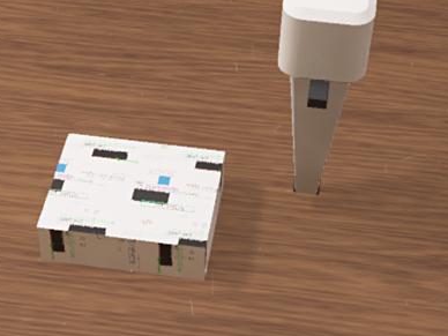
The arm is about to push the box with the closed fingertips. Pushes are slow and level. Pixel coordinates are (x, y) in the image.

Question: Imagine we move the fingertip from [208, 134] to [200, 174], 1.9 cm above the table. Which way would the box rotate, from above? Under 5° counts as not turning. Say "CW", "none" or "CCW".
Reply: CW
